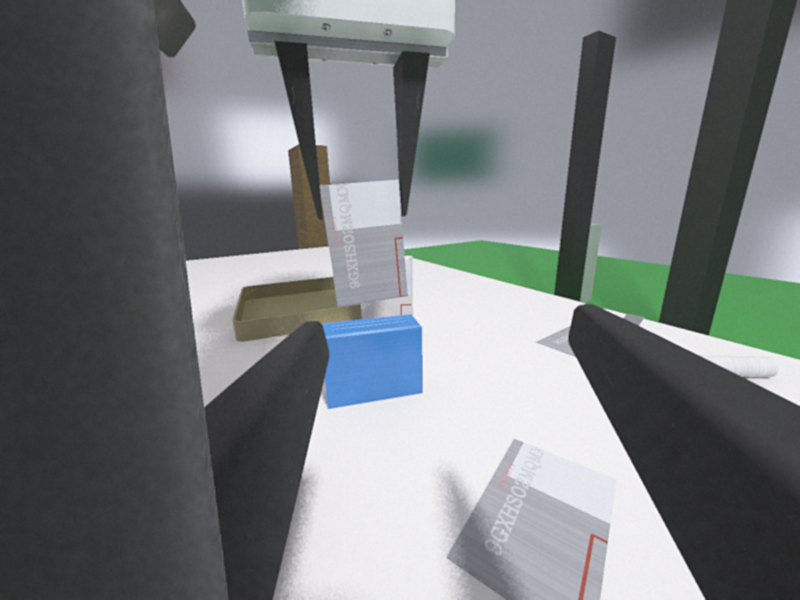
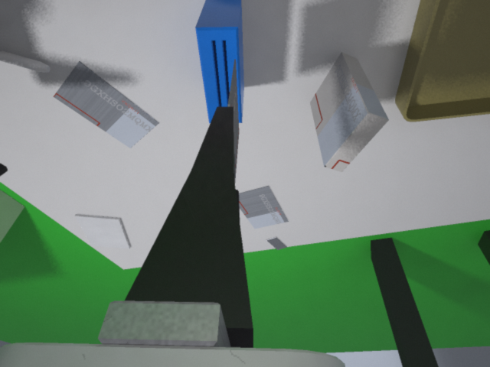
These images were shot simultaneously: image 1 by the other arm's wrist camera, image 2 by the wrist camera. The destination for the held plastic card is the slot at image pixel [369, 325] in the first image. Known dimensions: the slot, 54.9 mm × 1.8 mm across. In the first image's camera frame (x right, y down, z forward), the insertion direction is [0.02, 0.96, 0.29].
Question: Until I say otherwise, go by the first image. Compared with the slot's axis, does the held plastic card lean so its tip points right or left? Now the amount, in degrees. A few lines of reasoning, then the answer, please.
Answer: Tip at (373, 301)
50 mm back along its center line: (365, 235)
If it were straight, that would be at (370, 235)
The difference has a component of 4.2 px left
At about 1.4 px/mm, that's 4.2 / 1.4 = 3.0 mm
Its back end leans asin(3.0 / 50) = 3° that way, so its tip points right
Answer: 3° right

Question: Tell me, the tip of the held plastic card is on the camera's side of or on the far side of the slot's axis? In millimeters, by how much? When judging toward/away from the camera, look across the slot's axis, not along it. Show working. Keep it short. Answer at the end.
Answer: The first image: tip at (373, 301), slot at (369, 325)
The second image: tip at (237, 99), slot at (217, 81)
Let g be the gap along the axis, d the offset away from the first image's camera, and s the offset to the right in the first image
s ≈ 3.8 mm
In the first image it looks 18.2 mm out along the axis: 0.93 g + 0.37 d = 18.2
In the second image it looks 15.0 mm across the axis (right is positive): 0.99 d + 0.12 s = 15.0
Solving: g = 13.7 mm, d = 14.7 mm
Answer: 14.7 mm to the far side

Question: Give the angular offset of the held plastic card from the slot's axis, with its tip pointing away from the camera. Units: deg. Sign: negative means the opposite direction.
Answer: +1
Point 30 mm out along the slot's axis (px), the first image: (367, 286)
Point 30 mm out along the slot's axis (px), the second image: (213, 105)
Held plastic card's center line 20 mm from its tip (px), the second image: (235, 114)
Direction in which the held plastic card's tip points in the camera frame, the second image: [0.03, -0.70, 0.71]
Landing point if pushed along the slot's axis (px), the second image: (237, 88)
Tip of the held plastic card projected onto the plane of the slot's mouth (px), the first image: (374, 318)
